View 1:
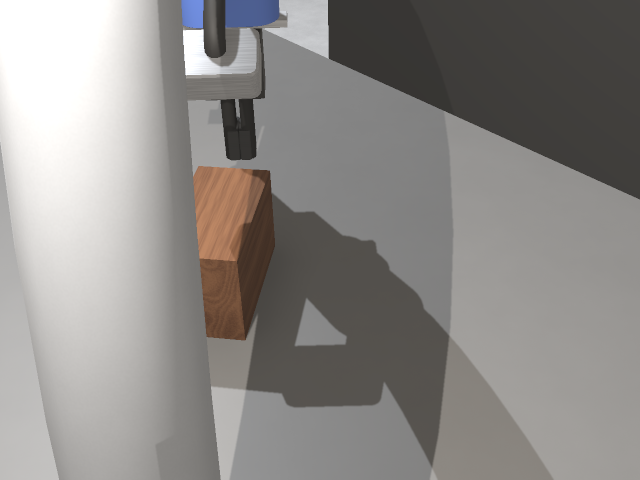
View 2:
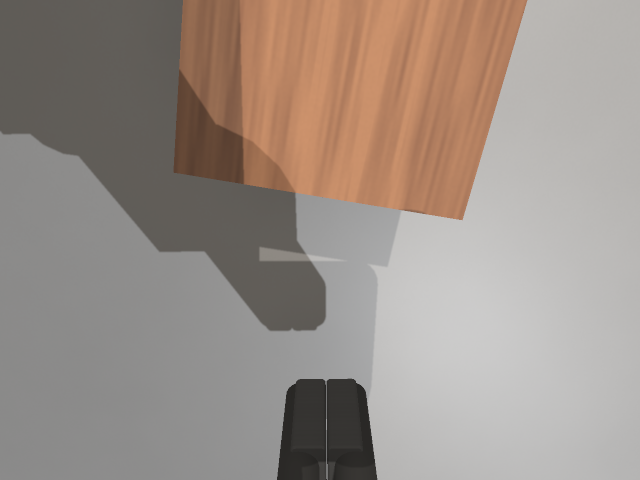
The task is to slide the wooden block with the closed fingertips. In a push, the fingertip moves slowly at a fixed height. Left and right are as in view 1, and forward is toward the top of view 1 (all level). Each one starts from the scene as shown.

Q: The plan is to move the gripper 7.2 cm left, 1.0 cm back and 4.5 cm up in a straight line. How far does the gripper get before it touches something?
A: All the way

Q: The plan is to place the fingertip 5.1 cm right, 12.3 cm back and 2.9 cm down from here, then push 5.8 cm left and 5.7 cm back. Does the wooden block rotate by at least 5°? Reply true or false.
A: true

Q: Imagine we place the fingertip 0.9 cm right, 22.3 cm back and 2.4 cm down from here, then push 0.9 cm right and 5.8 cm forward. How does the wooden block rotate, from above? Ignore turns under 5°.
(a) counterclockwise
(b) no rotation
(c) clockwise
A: a

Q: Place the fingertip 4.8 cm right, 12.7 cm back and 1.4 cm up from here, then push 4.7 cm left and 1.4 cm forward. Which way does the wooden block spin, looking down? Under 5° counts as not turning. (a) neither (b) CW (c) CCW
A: c

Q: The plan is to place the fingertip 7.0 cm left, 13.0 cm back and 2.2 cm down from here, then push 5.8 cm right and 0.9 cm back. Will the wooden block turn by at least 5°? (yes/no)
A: yes

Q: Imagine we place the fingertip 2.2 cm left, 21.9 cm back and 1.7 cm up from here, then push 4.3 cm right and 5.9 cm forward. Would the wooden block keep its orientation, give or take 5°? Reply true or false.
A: false
